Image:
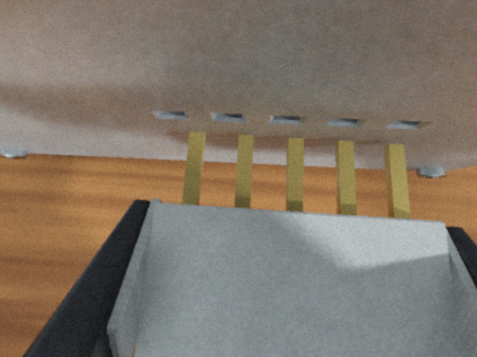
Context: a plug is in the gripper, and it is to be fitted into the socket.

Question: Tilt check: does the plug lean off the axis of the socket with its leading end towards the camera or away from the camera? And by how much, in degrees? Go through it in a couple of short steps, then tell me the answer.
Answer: Leading end at (295, 139)
20 mm back along its center line: (293, 273)
If it were straight, that would be at (294, 272)
The difference has a component of 1.6 px towards the camera
At about 1.0 px/mm, that's 1.6 / 1.0 = 1.6 mm
Its rear end leans asin(1.6 / 20) = 5° that way, so its leading end points away from the camera
Answer: 5° away
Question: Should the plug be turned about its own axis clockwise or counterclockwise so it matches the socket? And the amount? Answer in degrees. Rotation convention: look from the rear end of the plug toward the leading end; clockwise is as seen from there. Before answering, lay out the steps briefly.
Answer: Across its leading end, its midline runs from (190, 133) to (400, 146)
Matched to the socket, that would run from (190, 134) to (401, 145)
So it's rolled about 1° clockwise
Answer: 1° counterclockwise
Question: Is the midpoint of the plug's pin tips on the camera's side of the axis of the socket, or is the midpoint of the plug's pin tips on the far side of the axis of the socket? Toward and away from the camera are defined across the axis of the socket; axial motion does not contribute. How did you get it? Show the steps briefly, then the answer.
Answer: Leading end at (295, 139), socket at (287, 120)
Gap along the axis ≈ 0.5 mm
Pushed straight in, it lands at (295, 136)
Its miss has a component of 16.3 px away from the camera
Scale that way ≈ 1.38 px/mm
Offset = 16.3 / 1.38 = 11.8 mm
Answer: Far side
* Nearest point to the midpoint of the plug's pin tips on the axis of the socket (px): (287, 123)
